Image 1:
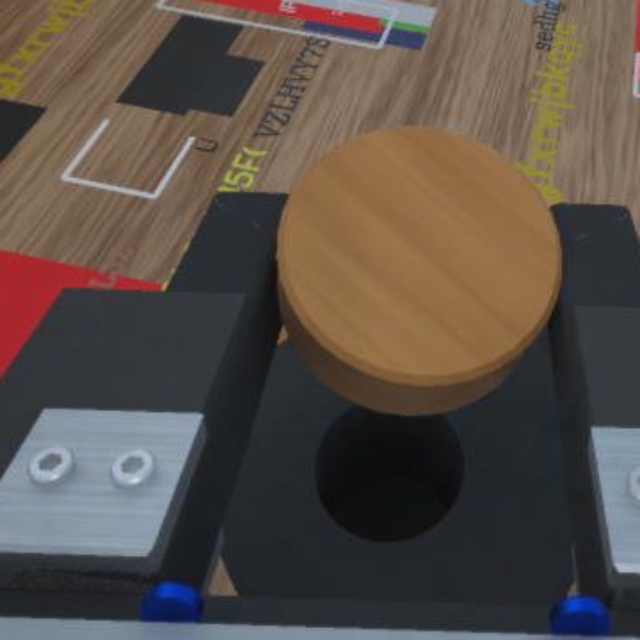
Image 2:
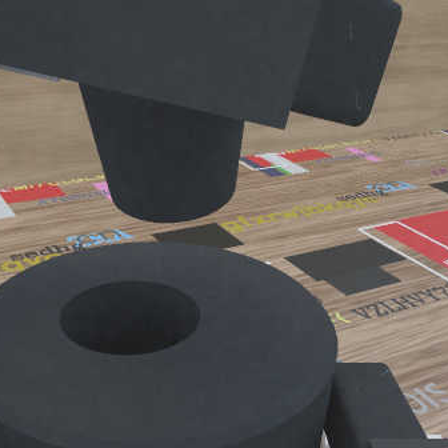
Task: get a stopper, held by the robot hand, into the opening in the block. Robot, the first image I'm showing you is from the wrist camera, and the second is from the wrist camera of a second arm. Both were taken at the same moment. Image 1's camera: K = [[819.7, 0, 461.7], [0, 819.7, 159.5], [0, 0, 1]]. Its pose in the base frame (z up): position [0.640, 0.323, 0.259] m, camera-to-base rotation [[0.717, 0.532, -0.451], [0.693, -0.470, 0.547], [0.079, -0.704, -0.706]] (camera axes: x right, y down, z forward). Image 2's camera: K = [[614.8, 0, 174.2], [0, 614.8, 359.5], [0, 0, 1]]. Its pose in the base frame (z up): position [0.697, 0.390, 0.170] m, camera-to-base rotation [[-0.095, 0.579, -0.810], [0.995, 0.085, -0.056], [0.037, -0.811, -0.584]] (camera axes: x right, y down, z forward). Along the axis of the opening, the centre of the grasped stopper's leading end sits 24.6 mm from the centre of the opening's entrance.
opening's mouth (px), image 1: (389, 464)
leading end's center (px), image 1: (392, 347)
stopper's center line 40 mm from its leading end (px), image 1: (421, 250)
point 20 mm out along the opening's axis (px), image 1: (389, 418)
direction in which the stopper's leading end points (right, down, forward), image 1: [-0.17, 0.54, 0.83]
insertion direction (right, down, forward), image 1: [-0.06, 0.68, 0.73]
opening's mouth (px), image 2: (130, 314)
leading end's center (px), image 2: (172, 186)
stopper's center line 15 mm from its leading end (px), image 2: (167, 110)
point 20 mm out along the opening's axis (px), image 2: (125, 223)
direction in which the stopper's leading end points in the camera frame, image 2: [0.06, 0.67, 0.74]
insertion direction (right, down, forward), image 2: [0.00, 0.81, 0.59]
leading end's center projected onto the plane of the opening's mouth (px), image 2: (172, 297)
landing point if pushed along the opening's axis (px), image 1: (392, 409)

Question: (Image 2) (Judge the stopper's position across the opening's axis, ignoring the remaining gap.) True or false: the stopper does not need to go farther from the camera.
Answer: True

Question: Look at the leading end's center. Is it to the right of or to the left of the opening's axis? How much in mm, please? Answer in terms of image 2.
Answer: right, 9.2 mm

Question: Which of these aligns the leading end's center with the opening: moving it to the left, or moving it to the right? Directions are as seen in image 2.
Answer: left

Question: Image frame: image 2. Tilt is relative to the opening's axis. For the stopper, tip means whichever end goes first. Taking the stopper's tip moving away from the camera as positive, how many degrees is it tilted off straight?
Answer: 12°

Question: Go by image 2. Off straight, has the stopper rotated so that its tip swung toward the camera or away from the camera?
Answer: Away from the camera

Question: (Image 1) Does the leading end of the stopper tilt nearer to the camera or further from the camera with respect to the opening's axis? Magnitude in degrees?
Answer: further, 11°
